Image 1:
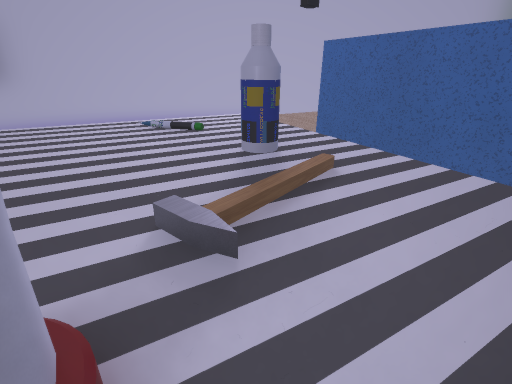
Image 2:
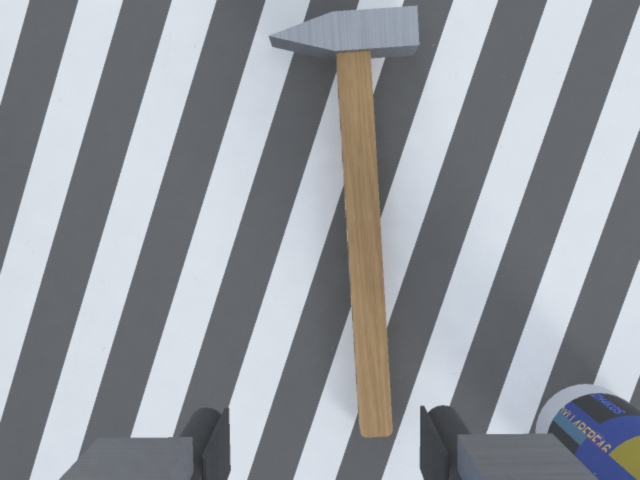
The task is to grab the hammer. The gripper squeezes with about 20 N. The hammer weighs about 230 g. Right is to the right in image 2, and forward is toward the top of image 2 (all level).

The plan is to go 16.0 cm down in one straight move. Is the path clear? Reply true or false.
false
